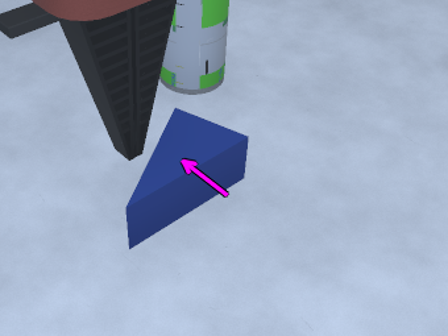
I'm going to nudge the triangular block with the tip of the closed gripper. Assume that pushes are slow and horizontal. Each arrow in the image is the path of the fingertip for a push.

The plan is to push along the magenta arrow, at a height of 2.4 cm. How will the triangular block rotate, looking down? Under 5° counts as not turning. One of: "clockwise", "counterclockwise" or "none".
none
